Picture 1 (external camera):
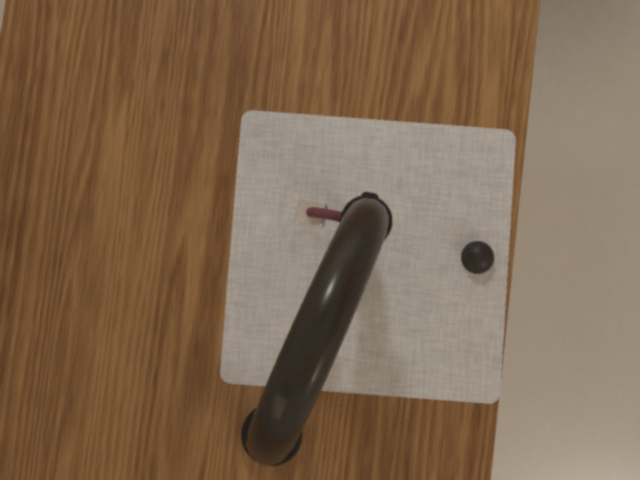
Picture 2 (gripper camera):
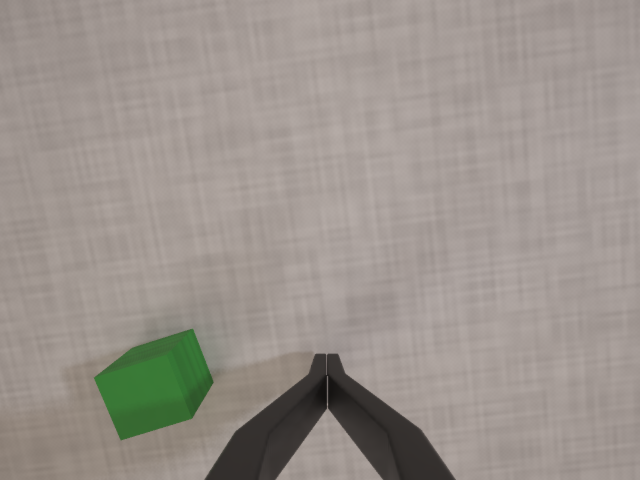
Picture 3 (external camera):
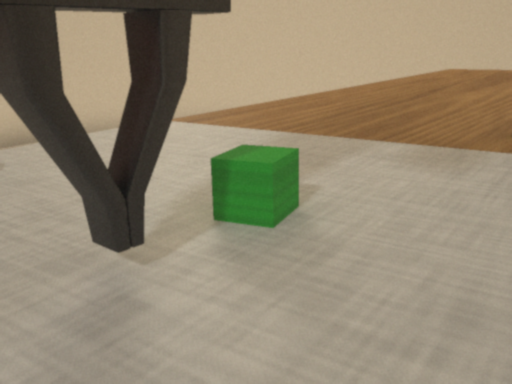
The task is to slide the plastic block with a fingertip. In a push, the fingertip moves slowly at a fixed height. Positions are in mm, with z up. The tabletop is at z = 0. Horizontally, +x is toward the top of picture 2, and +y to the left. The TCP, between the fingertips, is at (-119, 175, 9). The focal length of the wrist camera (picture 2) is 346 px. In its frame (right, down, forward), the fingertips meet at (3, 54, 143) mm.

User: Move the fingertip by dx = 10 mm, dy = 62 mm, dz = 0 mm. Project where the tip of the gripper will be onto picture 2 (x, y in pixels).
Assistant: (177, 346)

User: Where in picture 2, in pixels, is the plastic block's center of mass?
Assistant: (159, 380)

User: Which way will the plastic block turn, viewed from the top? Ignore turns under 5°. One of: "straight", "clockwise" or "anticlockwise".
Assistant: anticlockwise

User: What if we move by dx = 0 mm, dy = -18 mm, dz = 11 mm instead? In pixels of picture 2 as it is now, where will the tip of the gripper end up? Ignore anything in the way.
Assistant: (375, 384)

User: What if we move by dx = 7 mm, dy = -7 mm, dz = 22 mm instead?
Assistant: (347, 383)

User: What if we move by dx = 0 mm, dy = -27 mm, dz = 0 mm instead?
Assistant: (392, 371)

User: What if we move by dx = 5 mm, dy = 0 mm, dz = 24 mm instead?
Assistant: (327, 392)
